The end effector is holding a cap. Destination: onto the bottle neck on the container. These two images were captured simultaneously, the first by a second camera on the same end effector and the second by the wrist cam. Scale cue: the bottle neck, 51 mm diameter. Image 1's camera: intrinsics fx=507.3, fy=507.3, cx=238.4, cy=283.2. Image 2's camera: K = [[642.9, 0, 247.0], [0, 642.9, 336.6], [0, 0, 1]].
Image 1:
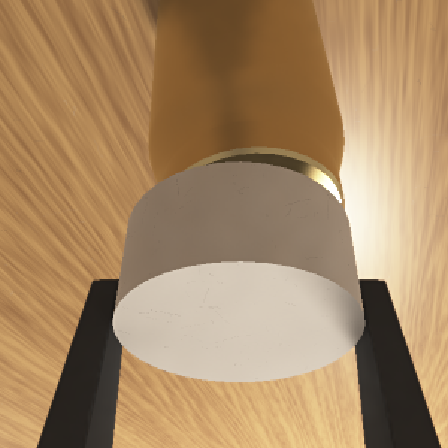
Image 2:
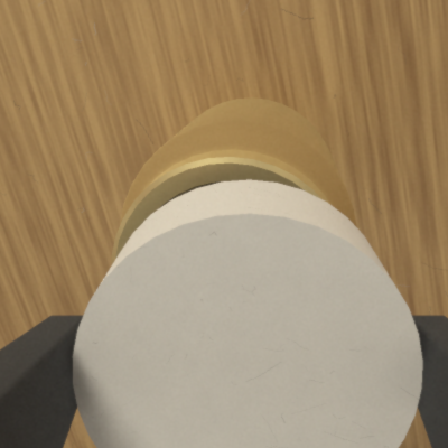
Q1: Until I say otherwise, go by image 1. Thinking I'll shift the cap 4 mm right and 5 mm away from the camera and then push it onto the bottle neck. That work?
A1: Not yet. Swing the cap's tail end 3 degrees right, pivoting on its leading end. Then make that move, and guide it straight on.
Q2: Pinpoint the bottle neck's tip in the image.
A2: [252, 221]
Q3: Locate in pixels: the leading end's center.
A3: [238, 243]
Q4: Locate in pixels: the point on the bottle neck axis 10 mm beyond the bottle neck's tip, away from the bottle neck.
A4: [254, 250]
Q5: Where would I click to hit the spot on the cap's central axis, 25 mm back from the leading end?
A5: [238, 330]
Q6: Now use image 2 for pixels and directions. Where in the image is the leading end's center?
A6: [247, 323]
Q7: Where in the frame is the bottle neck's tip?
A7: [229, 281]
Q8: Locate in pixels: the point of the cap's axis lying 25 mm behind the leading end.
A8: [247, 383]
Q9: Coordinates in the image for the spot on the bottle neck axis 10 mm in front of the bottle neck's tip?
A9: [225, 298]
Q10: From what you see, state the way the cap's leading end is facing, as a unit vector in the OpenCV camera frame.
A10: [0.00, -0.41, 0.91]
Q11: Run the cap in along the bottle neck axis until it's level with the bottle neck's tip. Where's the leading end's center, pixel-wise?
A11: [250, 302]
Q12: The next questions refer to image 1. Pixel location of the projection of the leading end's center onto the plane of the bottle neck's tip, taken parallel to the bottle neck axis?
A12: [236, 210]
